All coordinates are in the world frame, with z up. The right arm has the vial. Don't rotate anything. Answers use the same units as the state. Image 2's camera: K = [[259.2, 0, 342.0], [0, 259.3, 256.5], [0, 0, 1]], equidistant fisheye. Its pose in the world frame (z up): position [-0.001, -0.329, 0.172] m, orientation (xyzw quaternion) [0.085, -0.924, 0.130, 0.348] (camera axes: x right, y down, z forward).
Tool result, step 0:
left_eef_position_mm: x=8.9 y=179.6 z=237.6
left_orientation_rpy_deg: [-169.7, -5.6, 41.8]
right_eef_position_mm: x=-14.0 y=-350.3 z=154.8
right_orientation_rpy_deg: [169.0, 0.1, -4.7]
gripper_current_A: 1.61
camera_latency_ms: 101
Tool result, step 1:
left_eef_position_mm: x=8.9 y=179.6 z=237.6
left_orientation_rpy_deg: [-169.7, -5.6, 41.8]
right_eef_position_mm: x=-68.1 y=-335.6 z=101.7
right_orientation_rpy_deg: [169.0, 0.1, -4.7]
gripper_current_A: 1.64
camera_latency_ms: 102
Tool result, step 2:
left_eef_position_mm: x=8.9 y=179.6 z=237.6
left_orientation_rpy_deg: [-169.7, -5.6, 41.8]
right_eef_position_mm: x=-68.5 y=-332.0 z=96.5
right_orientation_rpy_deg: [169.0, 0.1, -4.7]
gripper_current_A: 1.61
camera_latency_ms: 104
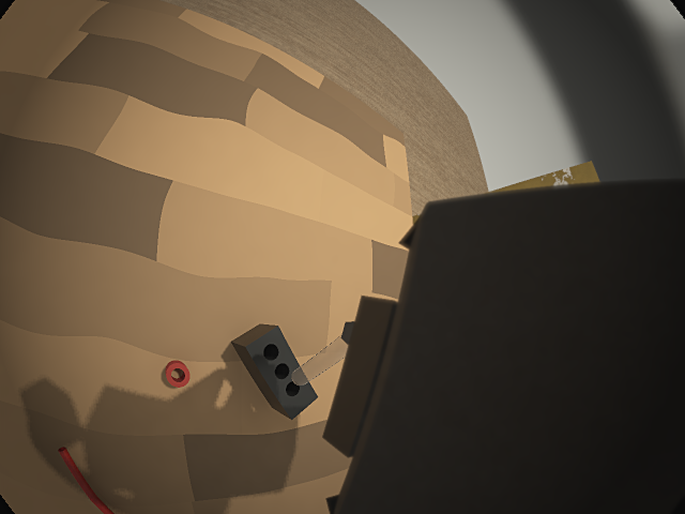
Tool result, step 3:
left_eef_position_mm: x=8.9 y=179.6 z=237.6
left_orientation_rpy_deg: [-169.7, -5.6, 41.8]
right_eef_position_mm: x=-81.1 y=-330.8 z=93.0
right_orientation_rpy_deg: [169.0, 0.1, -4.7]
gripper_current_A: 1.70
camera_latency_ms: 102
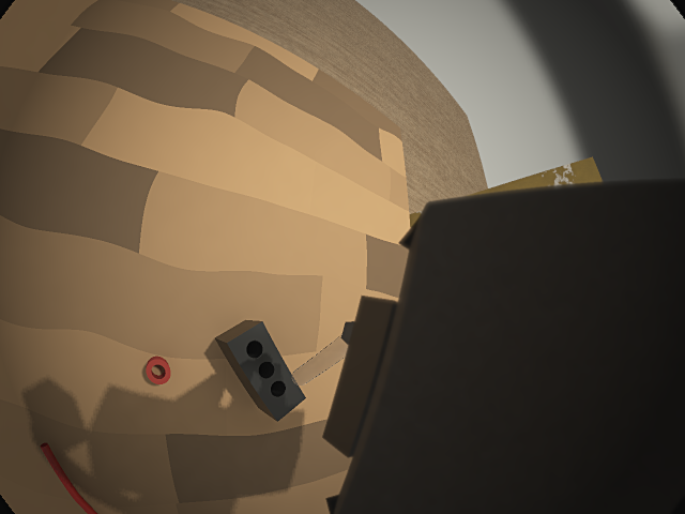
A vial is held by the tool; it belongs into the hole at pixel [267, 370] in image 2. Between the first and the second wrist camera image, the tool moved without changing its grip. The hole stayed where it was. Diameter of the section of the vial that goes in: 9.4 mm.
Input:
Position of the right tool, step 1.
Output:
x=-68.1 y=-335.6 z=101.7

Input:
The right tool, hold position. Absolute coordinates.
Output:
x=-81.1 y=-330.8 z=93.0

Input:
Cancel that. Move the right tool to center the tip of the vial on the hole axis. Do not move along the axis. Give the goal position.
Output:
x=-73.3 y=-331.2 z=93.0
